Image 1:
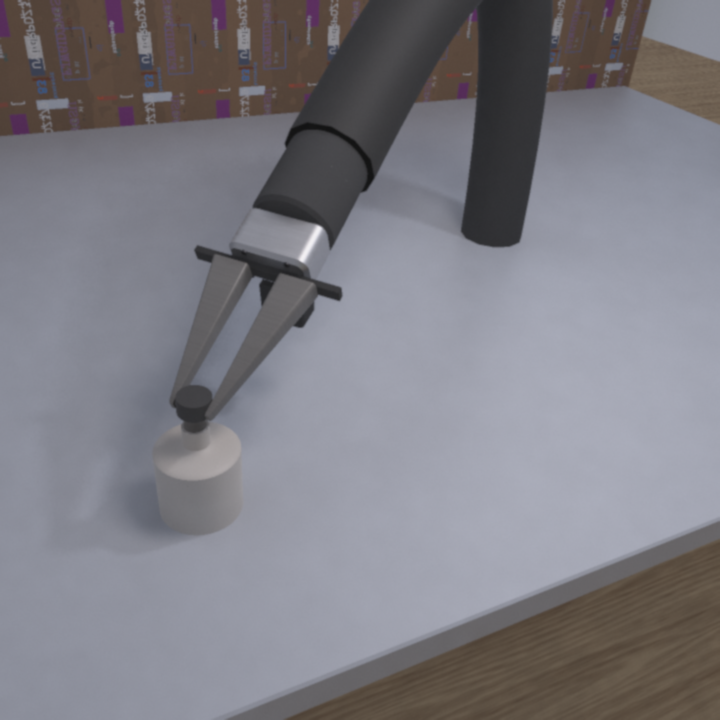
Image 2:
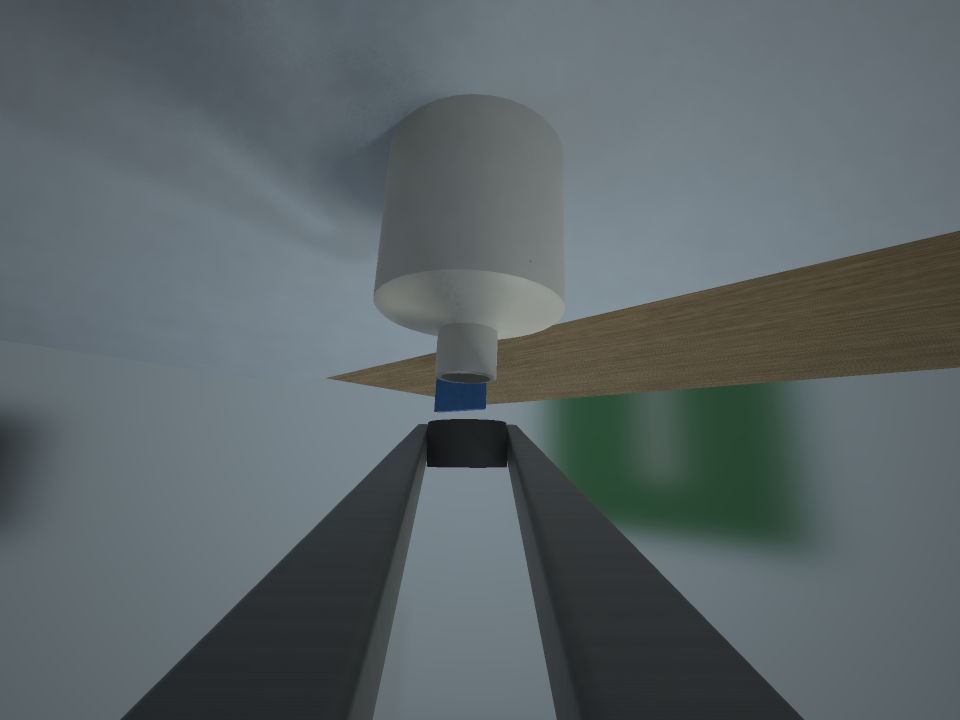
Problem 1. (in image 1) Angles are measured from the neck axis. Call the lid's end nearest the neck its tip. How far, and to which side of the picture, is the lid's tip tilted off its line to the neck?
2° to the left
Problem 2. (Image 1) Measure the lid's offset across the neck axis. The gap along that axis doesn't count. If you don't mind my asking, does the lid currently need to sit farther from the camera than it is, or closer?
farther
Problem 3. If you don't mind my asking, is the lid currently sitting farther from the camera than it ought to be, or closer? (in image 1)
closer
